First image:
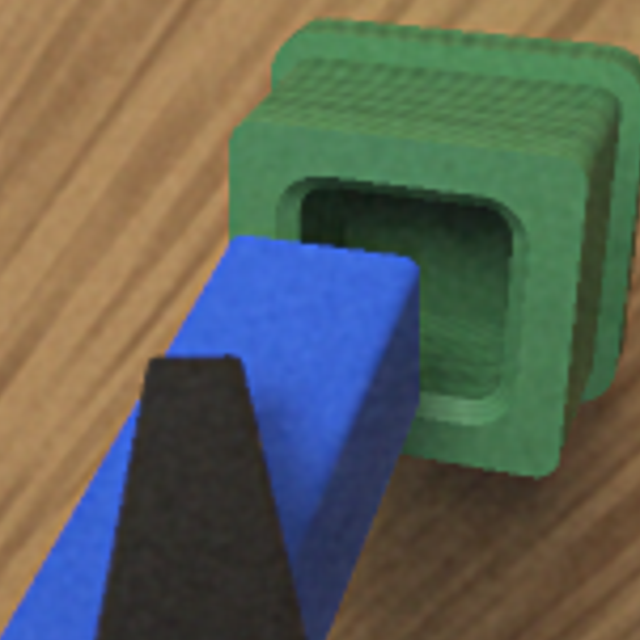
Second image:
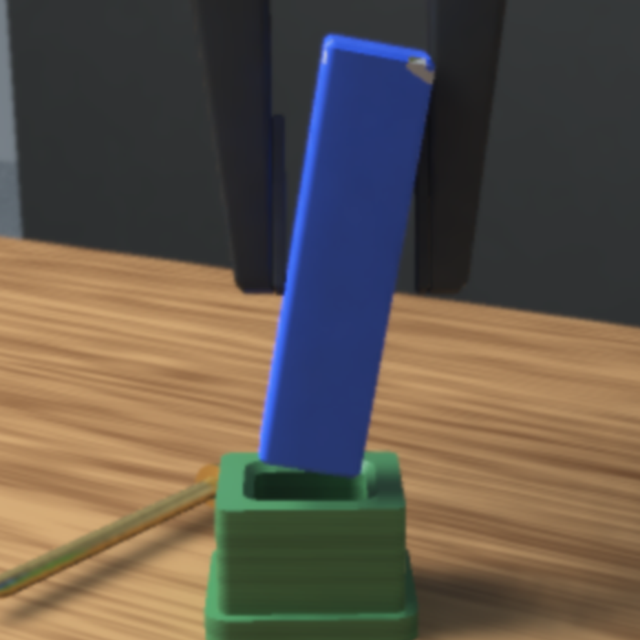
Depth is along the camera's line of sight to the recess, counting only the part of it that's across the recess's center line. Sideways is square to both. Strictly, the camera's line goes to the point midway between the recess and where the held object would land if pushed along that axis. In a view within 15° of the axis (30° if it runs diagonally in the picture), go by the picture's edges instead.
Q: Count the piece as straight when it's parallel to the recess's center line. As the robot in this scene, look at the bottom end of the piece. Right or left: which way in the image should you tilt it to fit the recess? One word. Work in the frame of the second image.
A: right
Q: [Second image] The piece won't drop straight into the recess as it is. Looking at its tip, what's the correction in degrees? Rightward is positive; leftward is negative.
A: +9.9°
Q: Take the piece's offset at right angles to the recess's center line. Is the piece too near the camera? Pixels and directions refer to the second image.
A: Yes
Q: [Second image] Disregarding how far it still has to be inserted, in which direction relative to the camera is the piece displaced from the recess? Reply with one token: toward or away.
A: toward
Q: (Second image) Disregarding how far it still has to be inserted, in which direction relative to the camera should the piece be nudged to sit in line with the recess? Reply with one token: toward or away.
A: away
